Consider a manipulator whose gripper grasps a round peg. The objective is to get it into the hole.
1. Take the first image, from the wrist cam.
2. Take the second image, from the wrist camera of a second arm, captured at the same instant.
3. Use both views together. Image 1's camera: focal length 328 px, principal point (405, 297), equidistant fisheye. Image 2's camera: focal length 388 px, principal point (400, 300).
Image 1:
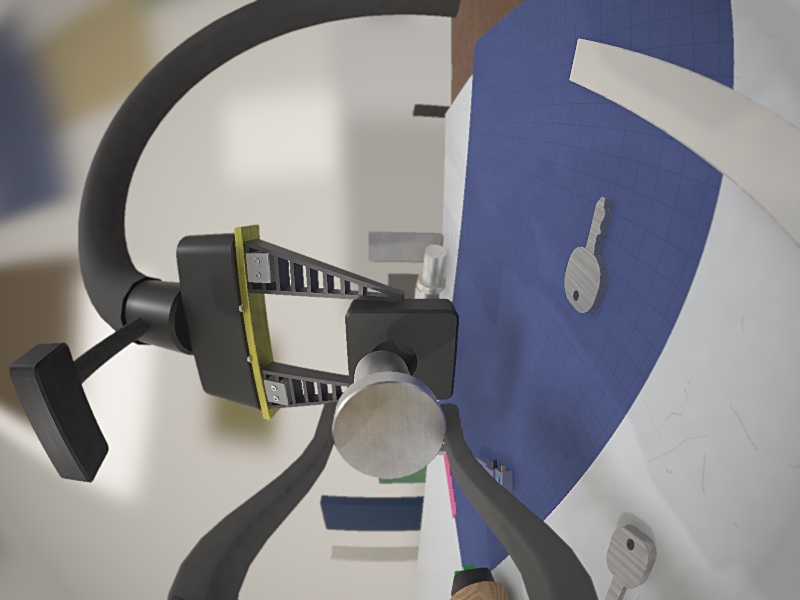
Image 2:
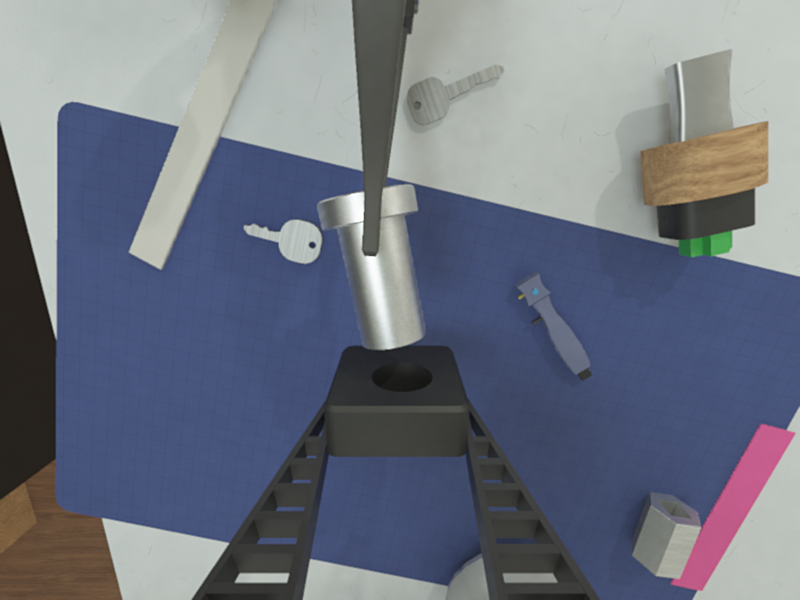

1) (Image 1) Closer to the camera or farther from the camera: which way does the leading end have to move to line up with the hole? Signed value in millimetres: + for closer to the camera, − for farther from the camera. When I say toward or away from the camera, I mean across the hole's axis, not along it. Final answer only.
-2.7
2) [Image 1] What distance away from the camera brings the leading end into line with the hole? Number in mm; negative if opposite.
2.7
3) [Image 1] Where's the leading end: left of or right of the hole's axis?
left
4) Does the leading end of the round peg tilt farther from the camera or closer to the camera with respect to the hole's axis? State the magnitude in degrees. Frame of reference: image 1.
farther, 11°
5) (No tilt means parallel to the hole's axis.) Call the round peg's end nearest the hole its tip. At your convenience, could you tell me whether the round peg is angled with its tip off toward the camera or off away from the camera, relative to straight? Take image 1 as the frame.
Away
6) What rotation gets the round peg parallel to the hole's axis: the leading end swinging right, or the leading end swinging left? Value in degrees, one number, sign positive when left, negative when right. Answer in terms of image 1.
-5
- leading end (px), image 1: (381, 376)
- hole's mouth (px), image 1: (392, 363)
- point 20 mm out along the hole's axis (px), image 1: (392, 383)
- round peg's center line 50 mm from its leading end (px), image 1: (389, 430)
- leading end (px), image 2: (394, 337)
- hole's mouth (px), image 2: (402, 376)
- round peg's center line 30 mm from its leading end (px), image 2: (378, 258)
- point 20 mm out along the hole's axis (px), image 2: (402, 329)
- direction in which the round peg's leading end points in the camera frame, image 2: [0.19, 0.96, 0.19]
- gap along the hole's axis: 18.5 mm
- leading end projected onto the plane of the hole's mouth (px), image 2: (394, 382)
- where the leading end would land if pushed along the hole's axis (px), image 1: (383, 357)
